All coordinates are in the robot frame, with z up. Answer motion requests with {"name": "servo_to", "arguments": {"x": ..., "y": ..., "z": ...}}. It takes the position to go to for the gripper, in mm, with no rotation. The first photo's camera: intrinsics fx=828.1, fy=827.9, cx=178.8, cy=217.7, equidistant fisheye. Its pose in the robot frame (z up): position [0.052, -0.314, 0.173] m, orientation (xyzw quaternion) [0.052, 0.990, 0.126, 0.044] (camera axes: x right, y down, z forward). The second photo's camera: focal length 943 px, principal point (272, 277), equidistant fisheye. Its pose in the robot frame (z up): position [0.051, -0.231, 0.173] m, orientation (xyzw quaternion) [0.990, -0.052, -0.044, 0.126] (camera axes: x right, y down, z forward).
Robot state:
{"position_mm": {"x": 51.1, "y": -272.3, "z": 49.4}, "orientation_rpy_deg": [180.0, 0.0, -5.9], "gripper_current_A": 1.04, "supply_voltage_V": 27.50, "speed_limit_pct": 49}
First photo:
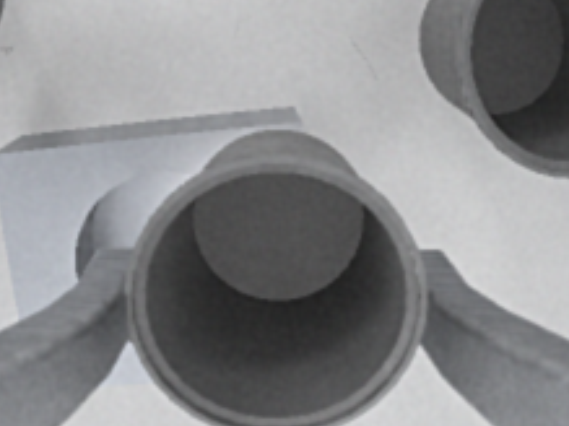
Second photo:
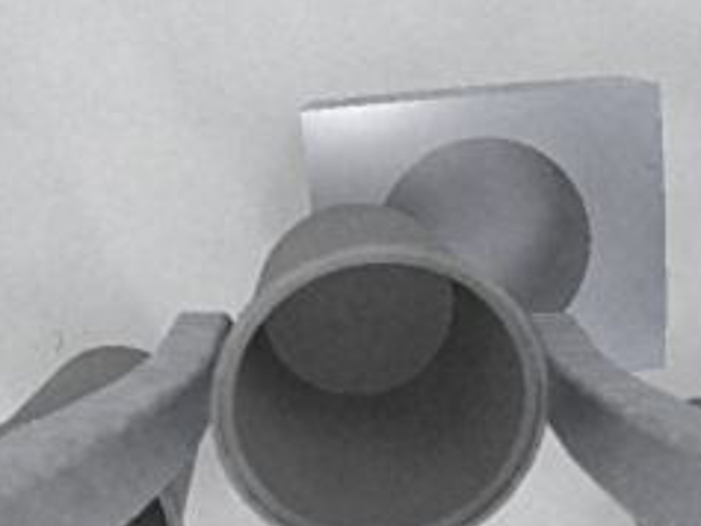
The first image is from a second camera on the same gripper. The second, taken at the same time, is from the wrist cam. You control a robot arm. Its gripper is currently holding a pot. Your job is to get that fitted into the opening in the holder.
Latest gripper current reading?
1.04 A
